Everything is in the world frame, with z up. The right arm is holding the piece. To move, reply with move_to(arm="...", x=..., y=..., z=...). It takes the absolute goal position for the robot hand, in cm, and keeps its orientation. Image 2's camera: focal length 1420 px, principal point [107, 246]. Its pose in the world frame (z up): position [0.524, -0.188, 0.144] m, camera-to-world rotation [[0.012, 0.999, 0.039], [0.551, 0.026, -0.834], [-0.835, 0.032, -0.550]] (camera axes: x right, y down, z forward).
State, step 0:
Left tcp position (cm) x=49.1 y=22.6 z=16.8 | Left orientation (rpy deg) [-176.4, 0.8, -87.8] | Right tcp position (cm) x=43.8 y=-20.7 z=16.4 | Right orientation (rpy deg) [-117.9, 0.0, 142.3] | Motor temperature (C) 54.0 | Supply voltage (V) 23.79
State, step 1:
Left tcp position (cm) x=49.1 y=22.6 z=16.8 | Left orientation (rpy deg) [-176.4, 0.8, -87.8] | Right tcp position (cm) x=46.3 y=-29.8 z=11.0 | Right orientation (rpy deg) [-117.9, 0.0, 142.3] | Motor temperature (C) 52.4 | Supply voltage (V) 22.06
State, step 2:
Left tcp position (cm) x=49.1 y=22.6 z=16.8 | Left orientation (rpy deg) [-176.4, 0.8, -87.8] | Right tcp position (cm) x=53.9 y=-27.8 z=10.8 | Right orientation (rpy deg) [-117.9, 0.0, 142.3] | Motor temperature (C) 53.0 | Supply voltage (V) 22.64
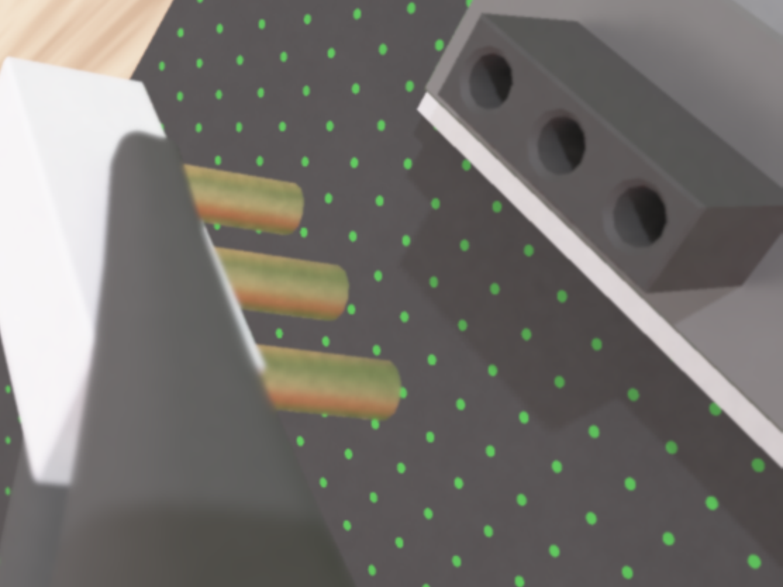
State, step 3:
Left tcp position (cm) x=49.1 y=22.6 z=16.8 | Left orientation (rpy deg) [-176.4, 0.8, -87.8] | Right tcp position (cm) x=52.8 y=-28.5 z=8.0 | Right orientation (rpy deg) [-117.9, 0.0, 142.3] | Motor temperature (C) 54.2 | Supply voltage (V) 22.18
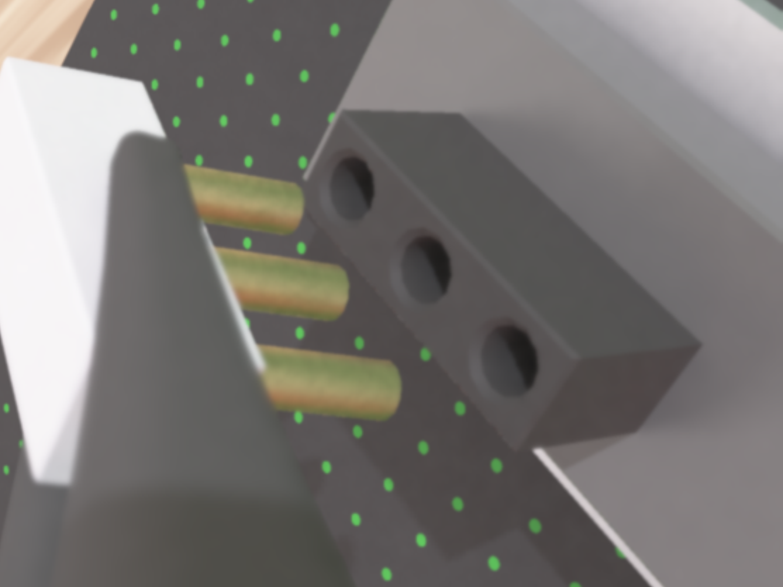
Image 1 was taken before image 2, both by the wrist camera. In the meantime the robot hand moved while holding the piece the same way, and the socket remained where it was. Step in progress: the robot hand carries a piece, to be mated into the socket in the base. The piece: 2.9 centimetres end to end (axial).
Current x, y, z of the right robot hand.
x=52.8 y=-28.5 z=8.0
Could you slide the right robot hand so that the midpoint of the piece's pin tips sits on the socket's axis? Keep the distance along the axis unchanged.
move_to(arm="right", x=52.6, y=-28.5, z=8.0)
